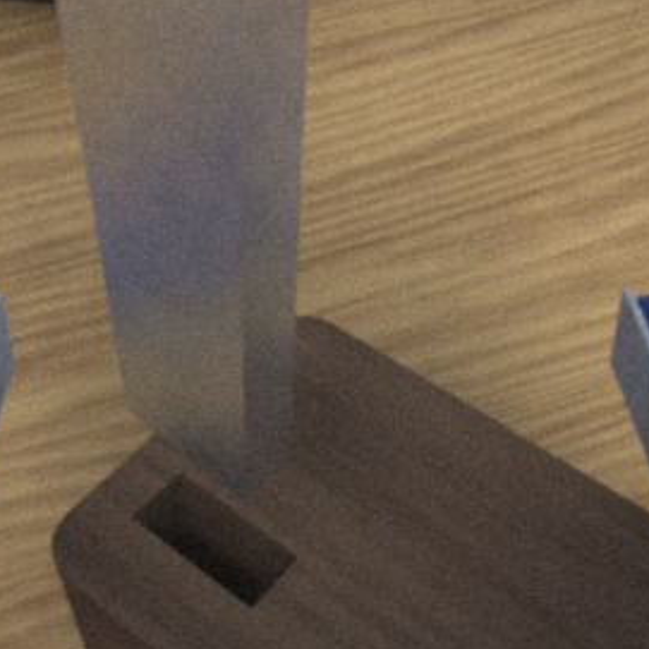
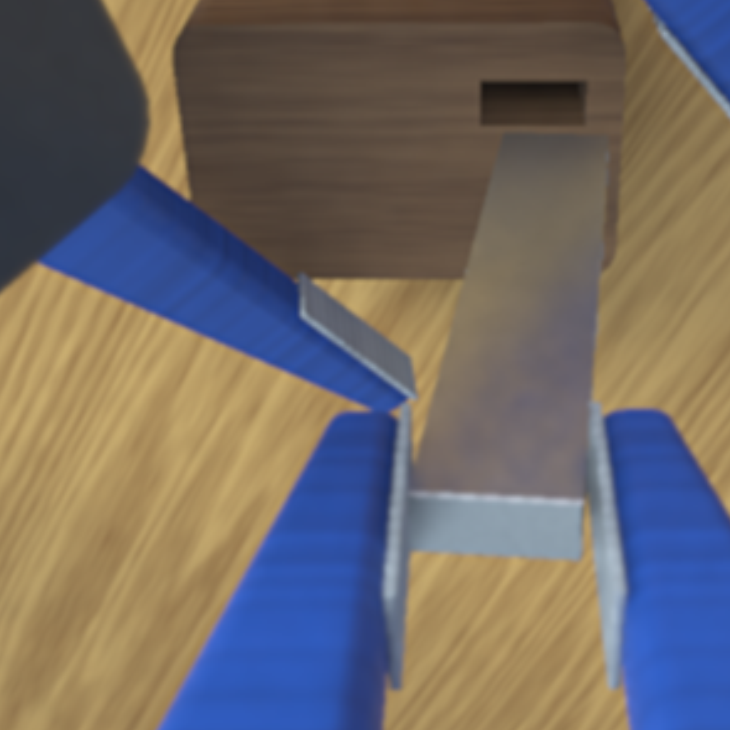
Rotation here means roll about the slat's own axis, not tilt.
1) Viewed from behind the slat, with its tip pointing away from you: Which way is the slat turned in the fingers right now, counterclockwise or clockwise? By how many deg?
0°
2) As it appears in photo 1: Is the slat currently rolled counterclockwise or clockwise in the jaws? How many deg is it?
0°
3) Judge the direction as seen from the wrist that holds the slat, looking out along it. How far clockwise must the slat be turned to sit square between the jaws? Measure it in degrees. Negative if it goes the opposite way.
0
